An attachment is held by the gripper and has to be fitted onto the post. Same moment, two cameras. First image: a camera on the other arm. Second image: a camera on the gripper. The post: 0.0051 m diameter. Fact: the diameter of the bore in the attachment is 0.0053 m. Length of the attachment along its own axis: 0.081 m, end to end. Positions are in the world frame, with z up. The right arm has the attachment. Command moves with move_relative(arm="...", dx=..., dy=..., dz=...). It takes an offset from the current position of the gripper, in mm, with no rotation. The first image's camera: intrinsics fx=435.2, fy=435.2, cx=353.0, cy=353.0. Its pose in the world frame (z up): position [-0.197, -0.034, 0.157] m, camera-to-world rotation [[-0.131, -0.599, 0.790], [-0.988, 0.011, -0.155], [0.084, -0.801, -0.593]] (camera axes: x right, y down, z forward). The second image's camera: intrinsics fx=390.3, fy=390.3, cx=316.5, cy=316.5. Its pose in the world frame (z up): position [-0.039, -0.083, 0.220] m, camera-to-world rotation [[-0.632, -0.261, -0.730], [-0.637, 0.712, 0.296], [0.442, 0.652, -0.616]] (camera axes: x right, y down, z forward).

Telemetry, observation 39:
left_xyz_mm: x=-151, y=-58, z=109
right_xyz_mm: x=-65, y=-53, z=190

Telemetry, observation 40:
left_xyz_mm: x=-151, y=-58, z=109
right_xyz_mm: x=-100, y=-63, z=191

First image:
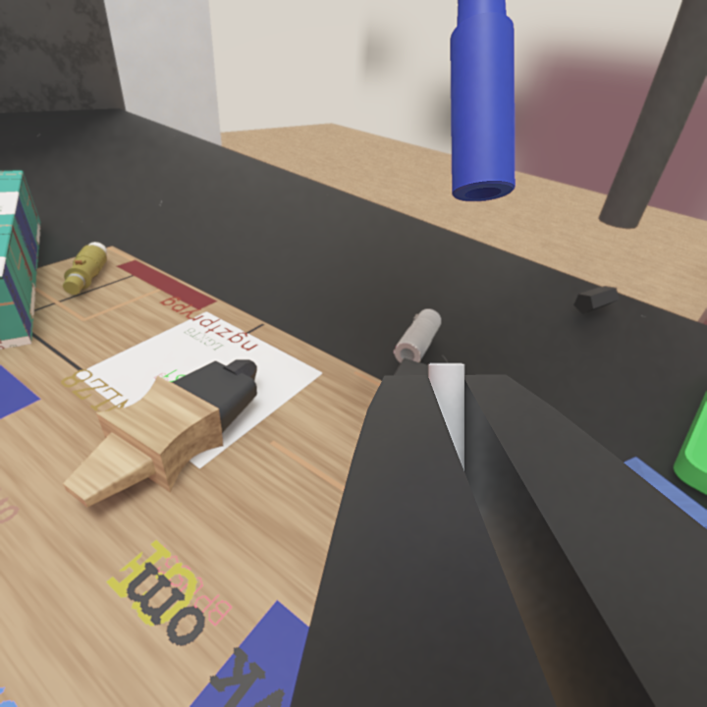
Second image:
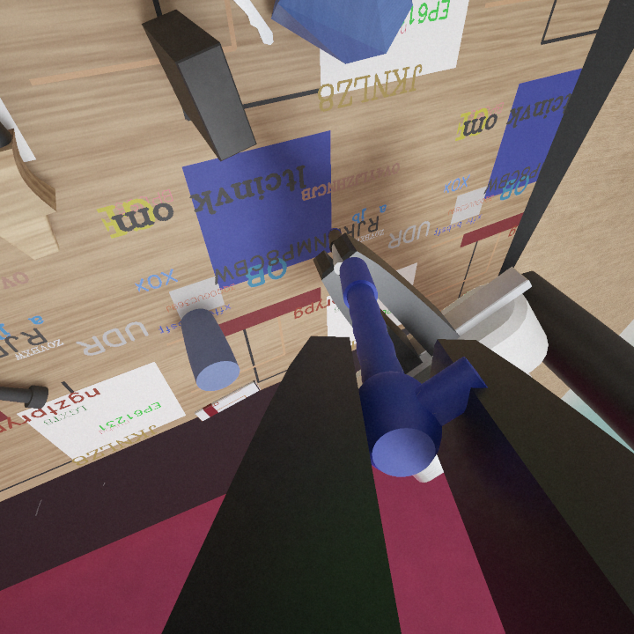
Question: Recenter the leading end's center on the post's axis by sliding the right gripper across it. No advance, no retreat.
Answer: move_relative(arm="right", dx=-1, dy=7, dz=1)
